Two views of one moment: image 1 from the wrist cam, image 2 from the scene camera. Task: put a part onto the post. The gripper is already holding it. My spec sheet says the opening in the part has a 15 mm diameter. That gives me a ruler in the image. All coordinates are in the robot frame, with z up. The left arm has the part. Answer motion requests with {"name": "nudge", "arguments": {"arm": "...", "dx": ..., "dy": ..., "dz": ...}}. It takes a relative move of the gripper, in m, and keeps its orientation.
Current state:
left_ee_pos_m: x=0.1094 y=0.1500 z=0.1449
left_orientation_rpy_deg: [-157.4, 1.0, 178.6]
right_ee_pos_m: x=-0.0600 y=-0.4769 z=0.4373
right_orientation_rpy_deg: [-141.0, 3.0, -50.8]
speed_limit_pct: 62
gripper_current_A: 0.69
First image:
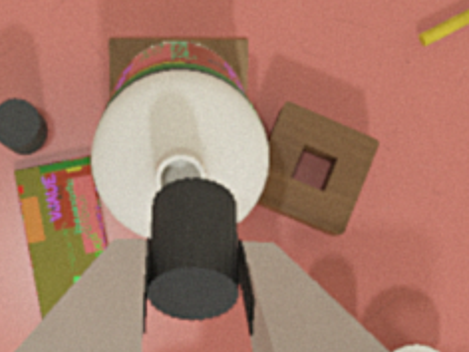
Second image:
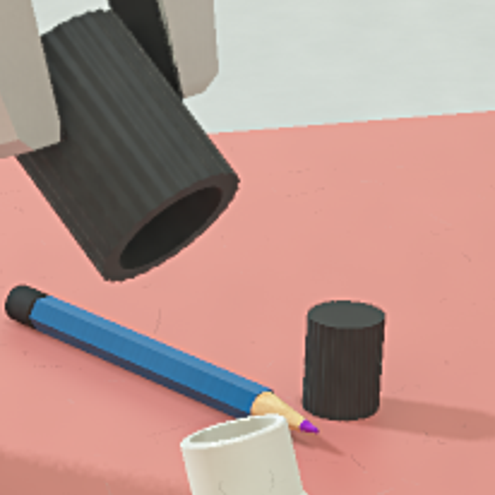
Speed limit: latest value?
62%
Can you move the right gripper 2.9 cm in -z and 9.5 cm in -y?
{"name": "nudge", "arguments": {"arm": "right", "dx": 0.0000, "dy": -0.0950, "dz": -0.0290}}
